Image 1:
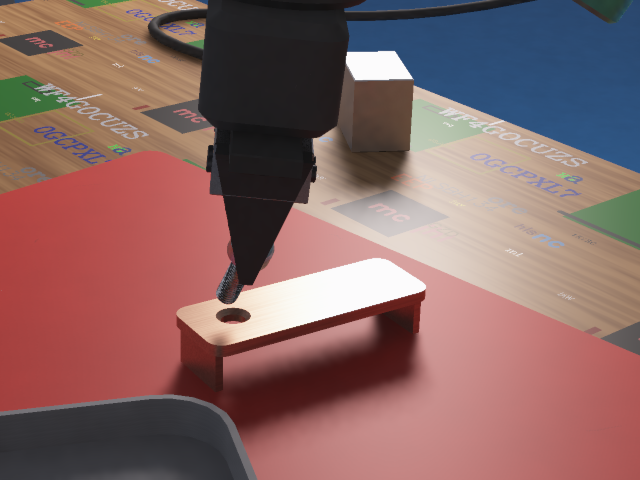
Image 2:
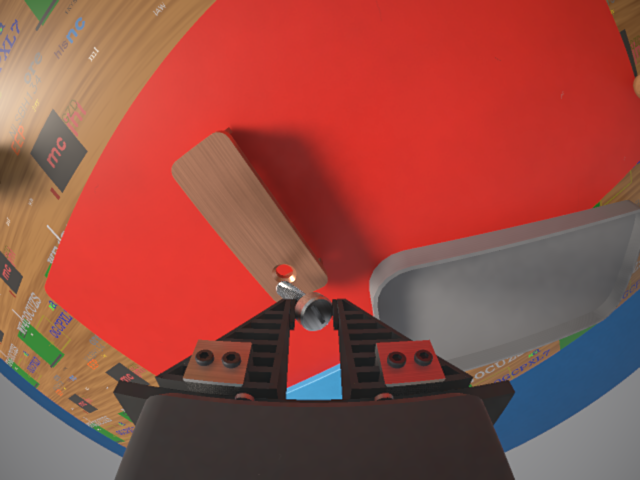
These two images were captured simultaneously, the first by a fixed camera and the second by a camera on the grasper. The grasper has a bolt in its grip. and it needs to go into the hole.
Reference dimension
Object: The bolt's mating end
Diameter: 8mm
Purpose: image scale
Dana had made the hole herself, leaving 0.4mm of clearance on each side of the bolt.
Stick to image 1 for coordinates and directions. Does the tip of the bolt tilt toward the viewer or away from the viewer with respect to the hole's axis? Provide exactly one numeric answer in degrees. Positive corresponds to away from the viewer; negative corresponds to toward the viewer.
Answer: 31
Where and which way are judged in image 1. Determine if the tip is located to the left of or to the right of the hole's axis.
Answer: left
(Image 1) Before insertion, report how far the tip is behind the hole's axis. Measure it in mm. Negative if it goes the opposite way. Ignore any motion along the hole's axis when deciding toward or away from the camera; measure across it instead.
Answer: 0
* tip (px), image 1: [226, 295]
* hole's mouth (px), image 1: [233, 315]
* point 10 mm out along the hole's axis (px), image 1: [233, 290]
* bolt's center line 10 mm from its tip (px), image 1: [234, 280]
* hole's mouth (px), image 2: [284, 273]
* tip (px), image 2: [283, 287]
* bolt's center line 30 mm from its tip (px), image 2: [313, 311]
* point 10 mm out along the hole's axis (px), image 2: [282, 286]
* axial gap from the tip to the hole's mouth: 8 mm
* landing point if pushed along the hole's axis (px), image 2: [284, 277]
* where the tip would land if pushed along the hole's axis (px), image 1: [226, 315]
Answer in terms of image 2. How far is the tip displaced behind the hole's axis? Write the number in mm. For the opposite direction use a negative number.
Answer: 2
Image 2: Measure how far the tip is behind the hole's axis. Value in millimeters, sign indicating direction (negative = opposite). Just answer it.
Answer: 2
